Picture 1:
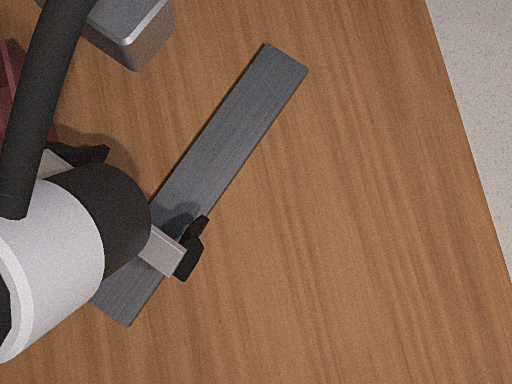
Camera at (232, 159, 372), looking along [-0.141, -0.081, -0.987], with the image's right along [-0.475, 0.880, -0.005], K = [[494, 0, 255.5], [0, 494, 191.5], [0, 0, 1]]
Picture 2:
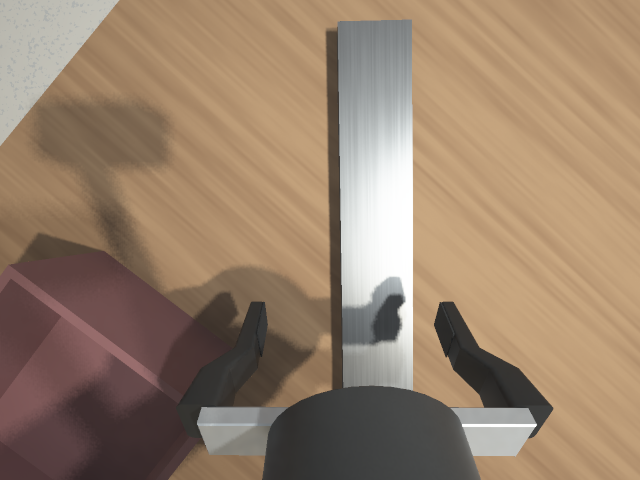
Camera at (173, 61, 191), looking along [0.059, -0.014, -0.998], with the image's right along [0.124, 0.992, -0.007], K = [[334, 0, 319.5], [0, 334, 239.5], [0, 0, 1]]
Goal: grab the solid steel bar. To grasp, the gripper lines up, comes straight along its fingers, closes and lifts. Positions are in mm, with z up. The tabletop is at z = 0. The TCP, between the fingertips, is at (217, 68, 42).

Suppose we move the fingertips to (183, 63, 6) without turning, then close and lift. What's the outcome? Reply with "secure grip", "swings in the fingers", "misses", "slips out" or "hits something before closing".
hits something before closing

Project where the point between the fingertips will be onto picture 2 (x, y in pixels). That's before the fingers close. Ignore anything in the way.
(329, 236)

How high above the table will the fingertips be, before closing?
6 mm

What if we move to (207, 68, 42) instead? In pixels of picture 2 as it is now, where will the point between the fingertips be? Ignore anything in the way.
(348, 293)

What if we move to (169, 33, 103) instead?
(217, 216)
